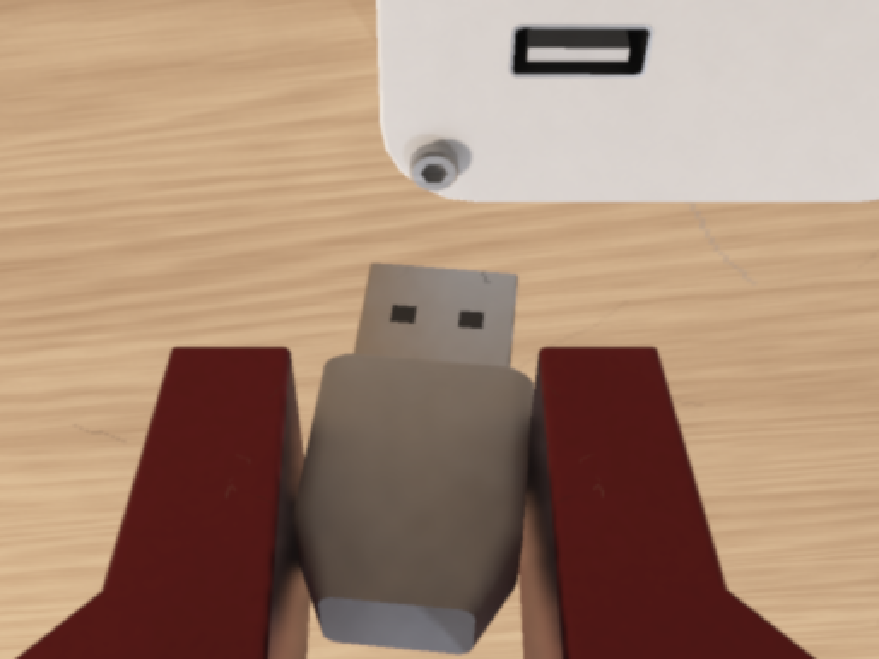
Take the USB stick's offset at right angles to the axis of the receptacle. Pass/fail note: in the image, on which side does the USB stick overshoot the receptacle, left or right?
Left

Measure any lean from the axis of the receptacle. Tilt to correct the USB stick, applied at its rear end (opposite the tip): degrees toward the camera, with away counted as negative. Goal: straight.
-2.2°

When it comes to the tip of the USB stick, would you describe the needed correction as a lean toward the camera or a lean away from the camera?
Toward

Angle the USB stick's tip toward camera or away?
toward

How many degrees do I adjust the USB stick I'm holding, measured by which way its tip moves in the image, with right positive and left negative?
-6.2°

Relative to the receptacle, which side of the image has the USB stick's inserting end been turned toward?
Right

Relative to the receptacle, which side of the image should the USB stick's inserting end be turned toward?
Left
